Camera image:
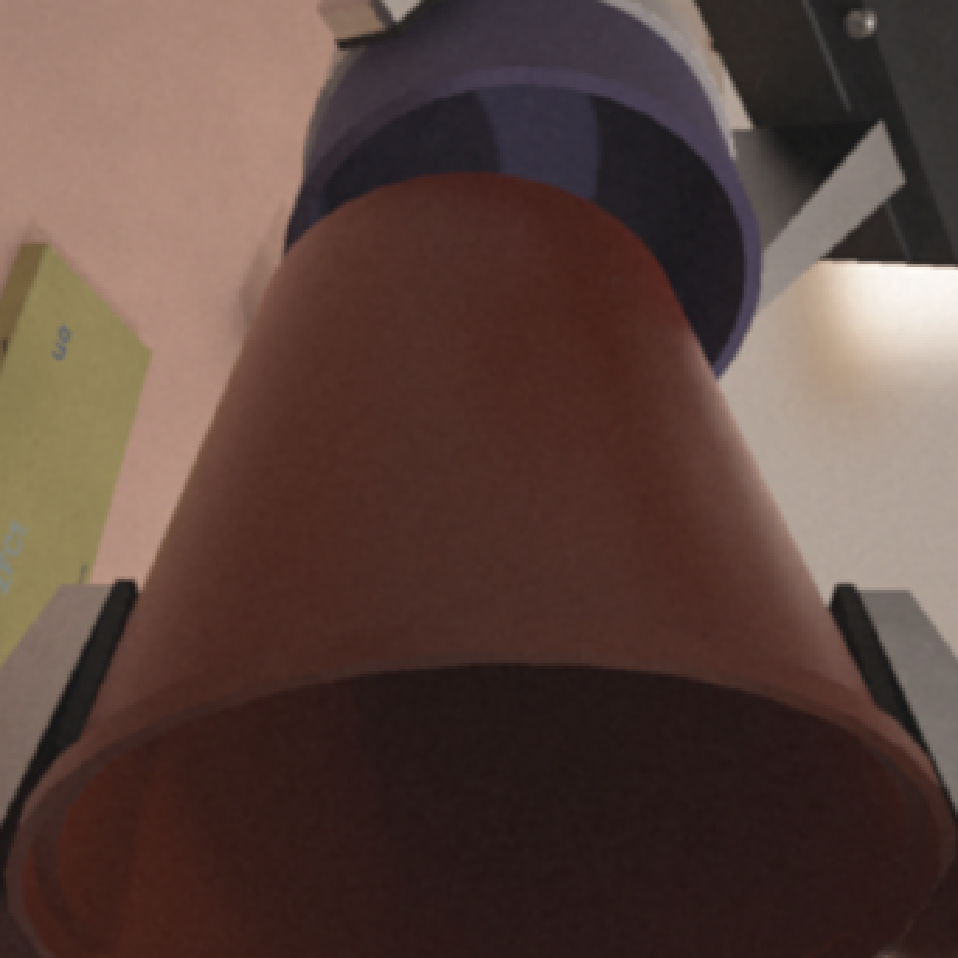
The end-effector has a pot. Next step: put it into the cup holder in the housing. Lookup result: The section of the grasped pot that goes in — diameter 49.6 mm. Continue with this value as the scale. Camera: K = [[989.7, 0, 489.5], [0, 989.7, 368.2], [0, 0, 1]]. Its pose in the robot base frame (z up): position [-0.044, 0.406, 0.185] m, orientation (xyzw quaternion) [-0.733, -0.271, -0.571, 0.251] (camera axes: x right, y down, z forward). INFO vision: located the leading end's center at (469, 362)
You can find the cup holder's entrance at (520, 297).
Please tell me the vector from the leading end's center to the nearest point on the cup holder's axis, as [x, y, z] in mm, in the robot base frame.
[-2.3, 1.2, 6.7]

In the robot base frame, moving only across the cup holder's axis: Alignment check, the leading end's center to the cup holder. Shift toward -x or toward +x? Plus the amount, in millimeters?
-x, 2.3 mm

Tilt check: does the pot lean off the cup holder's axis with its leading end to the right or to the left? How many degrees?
Left, 3°

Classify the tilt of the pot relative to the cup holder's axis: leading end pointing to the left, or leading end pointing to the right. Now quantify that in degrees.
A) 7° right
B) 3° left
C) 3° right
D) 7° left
B

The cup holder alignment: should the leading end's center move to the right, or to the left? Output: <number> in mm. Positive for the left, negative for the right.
-6.1

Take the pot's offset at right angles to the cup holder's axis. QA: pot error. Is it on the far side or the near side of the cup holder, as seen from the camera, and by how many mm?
Far side, 3.7 mm

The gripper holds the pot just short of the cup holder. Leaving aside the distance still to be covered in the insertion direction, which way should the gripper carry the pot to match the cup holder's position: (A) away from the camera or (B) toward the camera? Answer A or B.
B

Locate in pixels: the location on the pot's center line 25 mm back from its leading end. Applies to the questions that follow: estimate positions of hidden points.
(474, 522)

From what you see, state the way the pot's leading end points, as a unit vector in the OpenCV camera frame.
[-0.04, -0.63, 0.78]

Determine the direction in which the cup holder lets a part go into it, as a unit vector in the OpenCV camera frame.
[0.01, -0.63, 0.78]

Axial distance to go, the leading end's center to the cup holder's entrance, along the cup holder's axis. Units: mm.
8.1 mm

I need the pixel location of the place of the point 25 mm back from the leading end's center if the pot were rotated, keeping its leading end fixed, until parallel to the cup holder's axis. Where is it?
(463, 521)

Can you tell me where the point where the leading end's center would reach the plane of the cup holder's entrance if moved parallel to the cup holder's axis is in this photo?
(470, 321)

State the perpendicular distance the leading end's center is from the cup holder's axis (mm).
7.2 mm
